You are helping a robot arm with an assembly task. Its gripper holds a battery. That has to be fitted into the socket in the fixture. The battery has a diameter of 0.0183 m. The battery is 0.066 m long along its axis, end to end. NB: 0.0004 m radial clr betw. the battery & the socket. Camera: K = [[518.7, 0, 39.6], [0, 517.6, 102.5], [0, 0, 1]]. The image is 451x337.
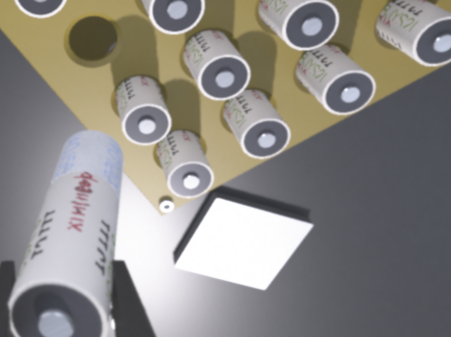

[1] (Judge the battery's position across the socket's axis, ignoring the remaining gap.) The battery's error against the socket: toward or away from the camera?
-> Away
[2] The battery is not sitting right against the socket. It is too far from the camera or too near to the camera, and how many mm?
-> Too far from the camera, by 10.3 mm.
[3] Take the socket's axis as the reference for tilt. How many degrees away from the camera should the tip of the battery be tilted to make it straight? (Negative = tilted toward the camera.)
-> -9.4°
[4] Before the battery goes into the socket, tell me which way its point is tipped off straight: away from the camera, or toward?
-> Away
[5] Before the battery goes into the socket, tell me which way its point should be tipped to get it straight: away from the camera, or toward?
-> Toward
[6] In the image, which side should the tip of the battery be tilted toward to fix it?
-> Left
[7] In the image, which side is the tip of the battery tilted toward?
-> Right
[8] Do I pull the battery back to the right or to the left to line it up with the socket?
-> right
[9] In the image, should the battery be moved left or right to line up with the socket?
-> Right
